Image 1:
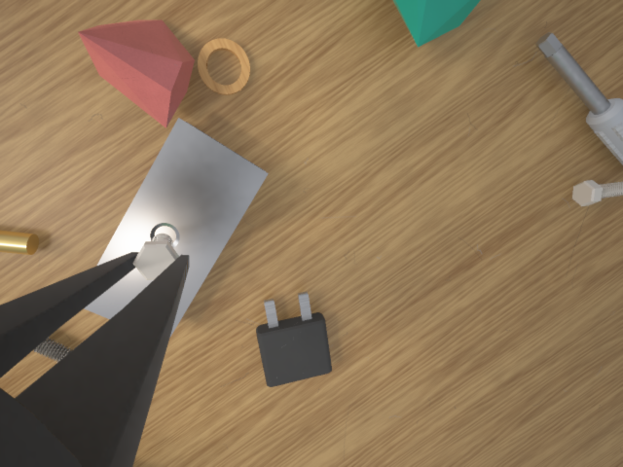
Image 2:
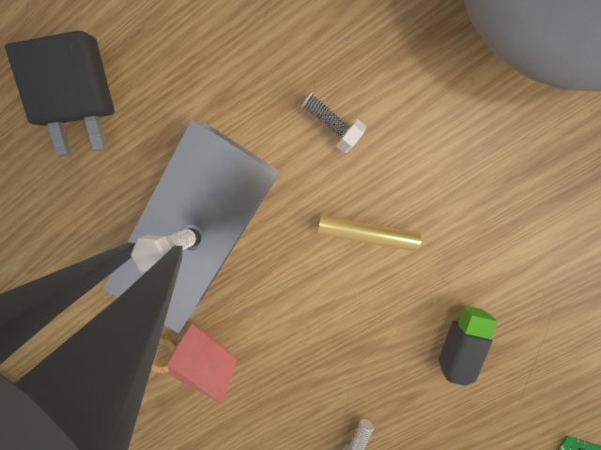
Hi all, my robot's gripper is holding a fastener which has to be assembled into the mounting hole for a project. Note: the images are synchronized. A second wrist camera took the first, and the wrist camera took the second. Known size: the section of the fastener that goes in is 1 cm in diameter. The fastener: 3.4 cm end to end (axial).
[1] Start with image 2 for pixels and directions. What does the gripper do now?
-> Swing the fastener's back end 8 deg right, pivoting on its tip. Move the fastener 1.6 mm down in the image. Then slide it straight in.
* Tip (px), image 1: (162, 242)
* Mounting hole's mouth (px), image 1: (164, 236)
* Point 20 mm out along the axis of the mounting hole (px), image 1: (155, 246)
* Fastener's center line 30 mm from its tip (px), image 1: (157, 259)
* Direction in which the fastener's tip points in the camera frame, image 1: [-0.32, -0.24, 0.92]
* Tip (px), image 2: (187, 237)
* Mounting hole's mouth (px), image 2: (191, 237)
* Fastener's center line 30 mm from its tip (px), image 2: (153, 253)
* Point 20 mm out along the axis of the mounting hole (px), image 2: (176, 248)
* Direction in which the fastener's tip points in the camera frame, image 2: [0.19, -0.22, 0.96]
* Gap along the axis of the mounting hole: 5.4 mm
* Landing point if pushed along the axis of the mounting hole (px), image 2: (191, 235)
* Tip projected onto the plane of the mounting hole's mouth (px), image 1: (164, 239)
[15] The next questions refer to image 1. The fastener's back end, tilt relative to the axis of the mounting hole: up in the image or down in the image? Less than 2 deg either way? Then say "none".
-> none
